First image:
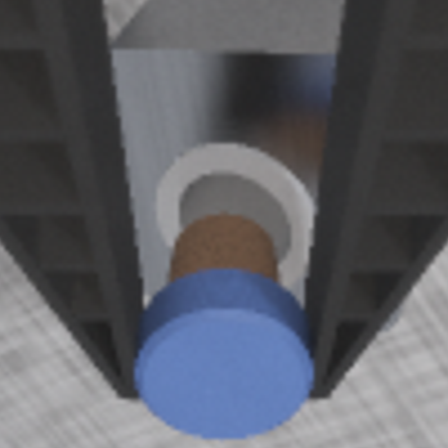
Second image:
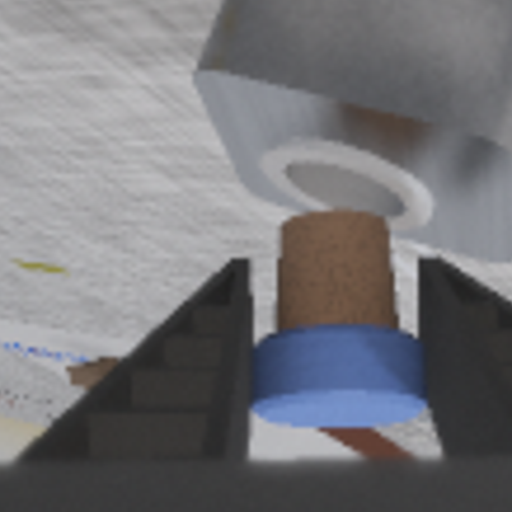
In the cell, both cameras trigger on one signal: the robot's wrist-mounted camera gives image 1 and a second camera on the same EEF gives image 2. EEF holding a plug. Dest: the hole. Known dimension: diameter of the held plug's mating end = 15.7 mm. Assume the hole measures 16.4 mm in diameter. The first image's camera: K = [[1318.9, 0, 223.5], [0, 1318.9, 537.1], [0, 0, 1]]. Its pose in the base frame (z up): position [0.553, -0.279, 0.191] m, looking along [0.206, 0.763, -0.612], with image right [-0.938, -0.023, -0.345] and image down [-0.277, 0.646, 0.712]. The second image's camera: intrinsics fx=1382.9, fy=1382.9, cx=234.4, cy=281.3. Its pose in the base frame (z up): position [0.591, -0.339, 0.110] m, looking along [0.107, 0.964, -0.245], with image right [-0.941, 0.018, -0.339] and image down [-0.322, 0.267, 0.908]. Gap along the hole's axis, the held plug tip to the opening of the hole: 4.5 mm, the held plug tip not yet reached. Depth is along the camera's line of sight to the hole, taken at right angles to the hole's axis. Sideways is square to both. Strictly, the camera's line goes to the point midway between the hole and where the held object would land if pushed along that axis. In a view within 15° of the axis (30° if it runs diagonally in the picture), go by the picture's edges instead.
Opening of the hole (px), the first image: [234, 225]
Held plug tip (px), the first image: [224, 256]
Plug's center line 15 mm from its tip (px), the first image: [224, 330]
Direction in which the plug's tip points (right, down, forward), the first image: [0.00, -0.76, 0.65]
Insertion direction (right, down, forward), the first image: [0.34, -0.71, 0.61]
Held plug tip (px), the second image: [334, 226]
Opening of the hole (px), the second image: [344, 190]
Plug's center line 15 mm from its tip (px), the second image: [337, 339]
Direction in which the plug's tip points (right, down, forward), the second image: [-0.01, -0.96, 0.27]
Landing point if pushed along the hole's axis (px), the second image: [345, 196]
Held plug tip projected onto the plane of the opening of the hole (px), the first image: [235, 238]
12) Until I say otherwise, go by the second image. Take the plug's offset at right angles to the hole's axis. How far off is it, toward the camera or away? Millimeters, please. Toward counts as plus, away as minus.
-2 mm
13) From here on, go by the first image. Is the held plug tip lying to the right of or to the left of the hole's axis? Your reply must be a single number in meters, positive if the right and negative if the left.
0.001
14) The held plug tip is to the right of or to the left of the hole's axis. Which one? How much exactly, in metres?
0.001 m right
